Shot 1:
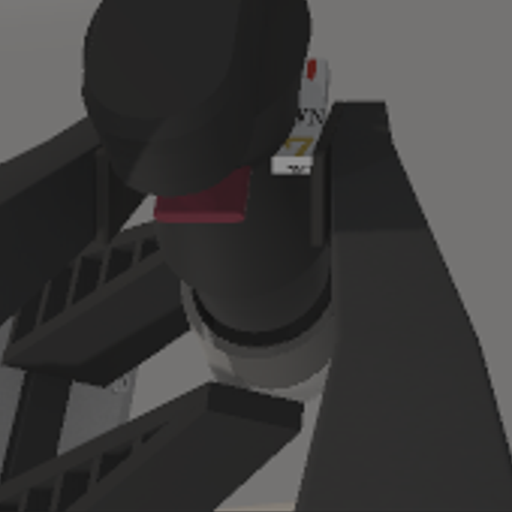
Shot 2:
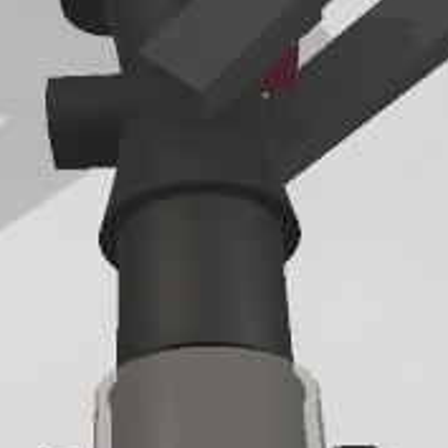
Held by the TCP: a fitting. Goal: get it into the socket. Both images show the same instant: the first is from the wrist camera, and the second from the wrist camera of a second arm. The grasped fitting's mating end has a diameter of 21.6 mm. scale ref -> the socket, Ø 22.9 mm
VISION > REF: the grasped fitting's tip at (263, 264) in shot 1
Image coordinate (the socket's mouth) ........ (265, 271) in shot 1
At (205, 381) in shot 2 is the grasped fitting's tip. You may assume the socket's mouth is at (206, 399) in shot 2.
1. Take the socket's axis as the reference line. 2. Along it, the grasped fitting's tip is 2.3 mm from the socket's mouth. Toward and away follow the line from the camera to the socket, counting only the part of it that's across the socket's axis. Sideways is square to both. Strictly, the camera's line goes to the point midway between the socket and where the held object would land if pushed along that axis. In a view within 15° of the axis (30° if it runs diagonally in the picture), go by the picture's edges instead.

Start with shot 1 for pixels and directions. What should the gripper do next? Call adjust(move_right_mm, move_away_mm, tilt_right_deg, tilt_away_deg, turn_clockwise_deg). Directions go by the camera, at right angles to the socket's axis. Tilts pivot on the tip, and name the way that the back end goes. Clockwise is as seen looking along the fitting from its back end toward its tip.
adjust(0.0, 0.0, 0, 0, 0)
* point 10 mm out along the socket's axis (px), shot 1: (258, 244)
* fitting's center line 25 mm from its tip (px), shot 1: (243, 193)
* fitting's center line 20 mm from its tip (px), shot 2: (199, 243)
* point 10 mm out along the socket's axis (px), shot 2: (203, 326)
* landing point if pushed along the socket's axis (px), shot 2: (206, 399)
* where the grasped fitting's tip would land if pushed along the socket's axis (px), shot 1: (265, 270)
